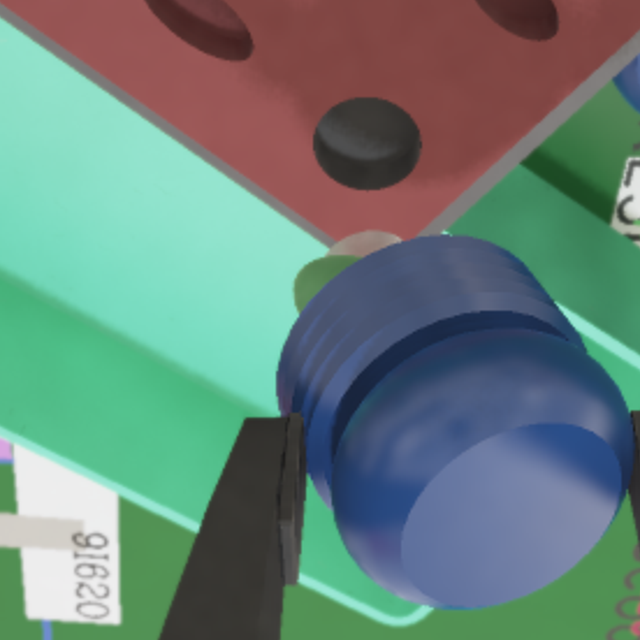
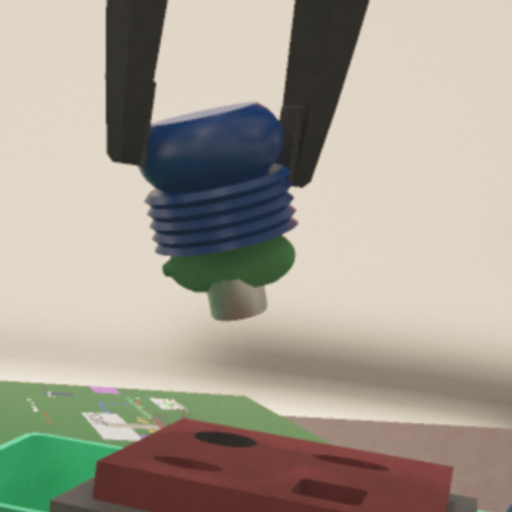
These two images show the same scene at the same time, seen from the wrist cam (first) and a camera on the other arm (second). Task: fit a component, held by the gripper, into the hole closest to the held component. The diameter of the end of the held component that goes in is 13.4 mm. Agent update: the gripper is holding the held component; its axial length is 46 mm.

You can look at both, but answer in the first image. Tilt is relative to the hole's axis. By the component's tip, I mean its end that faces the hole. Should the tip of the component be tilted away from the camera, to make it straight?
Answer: No
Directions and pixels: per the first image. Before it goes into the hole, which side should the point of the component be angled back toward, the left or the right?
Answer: It should be angled back toward the right.
